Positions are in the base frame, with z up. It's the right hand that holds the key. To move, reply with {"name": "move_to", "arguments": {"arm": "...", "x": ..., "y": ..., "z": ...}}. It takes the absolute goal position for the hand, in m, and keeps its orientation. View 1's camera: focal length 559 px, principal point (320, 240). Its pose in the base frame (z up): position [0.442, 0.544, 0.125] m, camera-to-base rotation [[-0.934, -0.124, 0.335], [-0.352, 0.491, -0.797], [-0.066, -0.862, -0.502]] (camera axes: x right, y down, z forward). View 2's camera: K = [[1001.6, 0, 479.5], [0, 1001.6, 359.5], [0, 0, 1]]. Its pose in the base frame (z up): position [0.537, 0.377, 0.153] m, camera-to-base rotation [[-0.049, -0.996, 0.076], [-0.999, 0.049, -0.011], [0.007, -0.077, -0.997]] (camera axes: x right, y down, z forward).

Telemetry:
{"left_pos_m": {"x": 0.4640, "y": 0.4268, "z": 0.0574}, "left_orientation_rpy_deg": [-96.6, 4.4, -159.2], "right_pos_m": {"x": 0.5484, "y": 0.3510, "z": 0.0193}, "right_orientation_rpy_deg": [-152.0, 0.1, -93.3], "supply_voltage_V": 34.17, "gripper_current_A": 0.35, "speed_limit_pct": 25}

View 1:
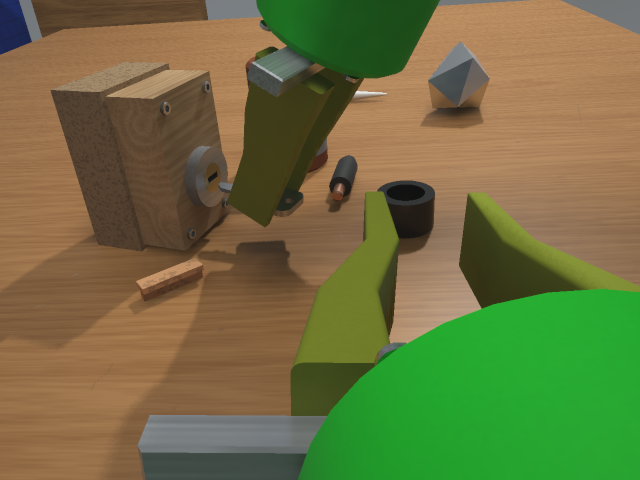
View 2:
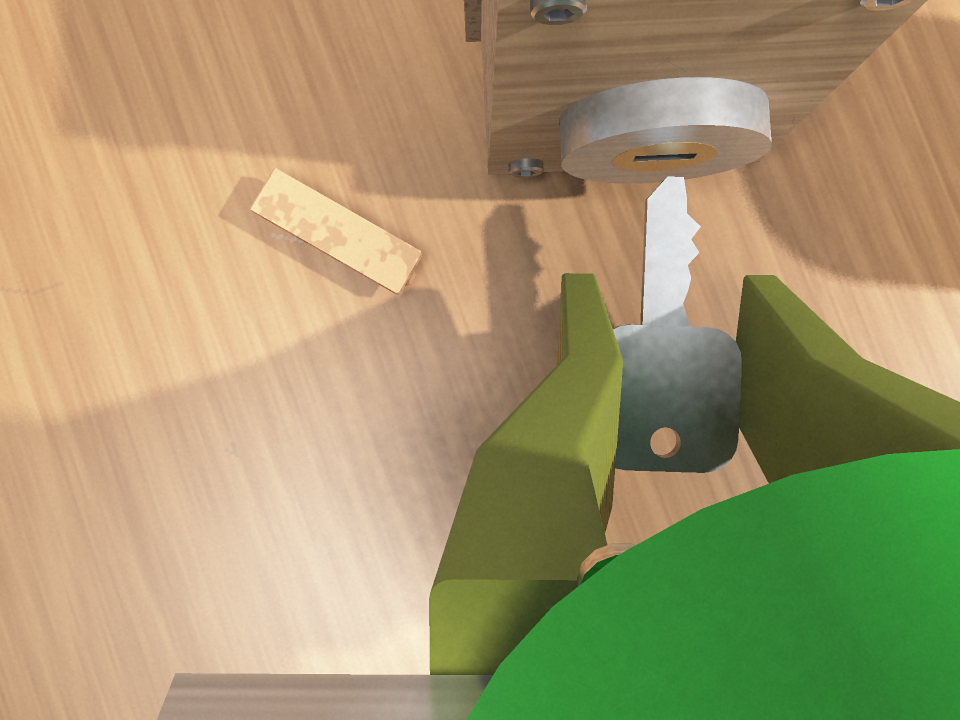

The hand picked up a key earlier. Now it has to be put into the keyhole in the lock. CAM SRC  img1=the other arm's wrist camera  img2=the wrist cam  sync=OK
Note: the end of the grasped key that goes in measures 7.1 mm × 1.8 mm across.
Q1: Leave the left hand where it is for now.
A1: {"name": "move_to", "arguments": {"arm": "left", "x": 0.4640, "y": 0.4268, "z": 0.0574}}
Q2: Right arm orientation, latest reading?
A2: [-152.0, 0.1, -93.3]
